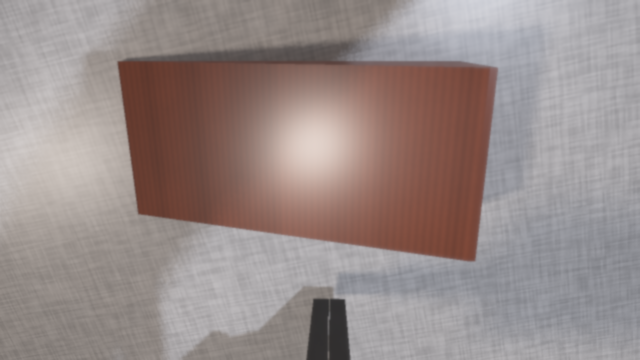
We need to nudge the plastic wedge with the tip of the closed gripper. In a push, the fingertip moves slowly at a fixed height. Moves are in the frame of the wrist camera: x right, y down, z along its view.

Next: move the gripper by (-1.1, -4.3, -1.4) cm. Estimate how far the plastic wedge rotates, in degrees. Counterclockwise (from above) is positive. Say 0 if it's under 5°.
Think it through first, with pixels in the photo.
The push goes from (329, 307) to (296, 189).
In the photo, it goes mostly up.
The center of mass is at (335, 149).
The push's line passes left of the center of mass.
Pushing up, left of the center of mass, turns it clockwise.
Answer: -13

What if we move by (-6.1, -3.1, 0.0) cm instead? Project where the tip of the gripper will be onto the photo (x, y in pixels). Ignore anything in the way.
(162, 223)

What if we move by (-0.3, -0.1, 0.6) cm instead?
(321, 300)

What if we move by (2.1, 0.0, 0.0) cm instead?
(386, 307)

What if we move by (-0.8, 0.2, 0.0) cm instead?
(308, 312)
